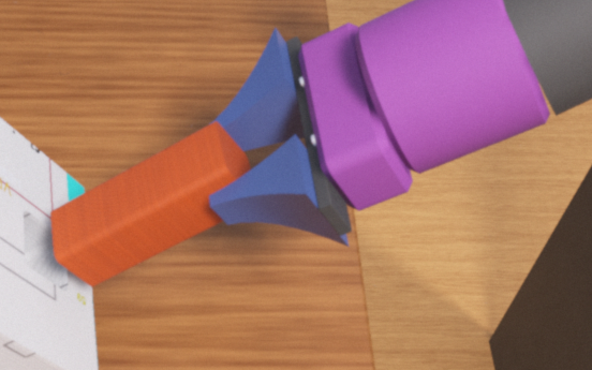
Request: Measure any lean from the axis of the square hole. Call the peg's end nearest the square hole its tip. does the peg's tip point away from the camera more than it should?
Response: no
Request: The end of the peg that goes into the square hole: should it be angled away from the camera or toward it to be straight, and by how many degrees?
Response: Away from the camera, 1.9°
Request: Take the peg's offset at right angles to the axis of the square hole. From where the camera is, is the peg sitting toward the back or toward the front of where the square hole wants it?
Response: back
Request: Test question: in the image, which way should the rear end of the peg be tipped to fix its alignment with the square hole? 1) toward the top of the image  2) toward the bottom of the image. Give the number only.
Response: 2
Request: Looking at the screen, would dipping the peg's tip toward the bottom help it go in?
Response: No
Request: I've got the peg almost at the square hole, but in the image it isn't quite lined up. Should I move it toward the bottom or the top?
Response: top
